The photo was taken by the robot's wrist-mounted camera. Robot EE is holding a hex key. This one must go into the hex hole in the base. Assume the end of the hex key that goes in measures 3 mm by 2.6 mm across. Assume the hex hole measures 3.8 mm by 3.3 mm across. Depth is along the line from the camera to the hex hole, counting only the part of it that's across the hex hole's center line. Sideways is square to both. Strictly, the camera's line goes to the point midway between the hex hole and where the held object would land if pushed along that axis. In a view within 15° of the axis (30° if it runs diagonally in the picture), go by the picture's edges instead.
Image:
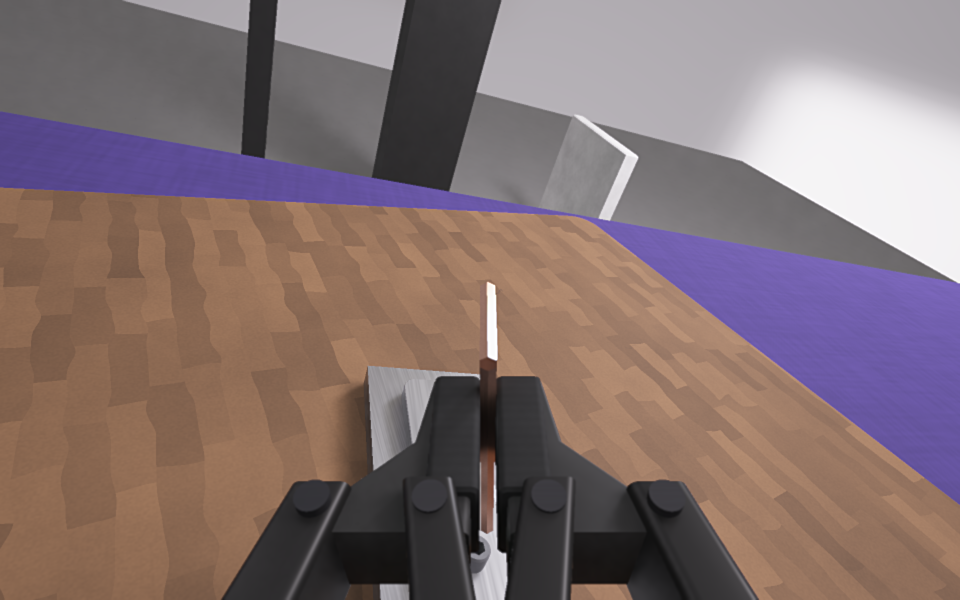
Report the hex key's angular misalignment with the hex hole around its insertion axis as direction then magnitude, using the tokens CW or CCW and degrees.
CW 11.9
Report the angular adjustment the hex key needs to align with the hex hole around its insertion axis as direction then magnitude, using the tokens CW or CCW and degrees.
CCW 11.9
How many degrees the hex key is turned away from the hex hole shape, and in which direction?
11.9° clockwise
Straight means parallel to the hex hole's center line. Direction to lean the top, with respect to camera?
Away from the camera.
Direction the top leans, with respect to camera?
Toward the camera.
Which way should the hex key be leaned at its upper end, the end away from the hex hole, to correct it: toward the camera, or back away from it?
Back away from it
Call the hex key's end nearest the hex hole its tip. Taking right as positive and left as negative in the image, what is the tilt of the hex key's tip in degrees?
12.7°
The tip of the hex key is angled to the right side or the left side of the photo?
It is angled to the right side.
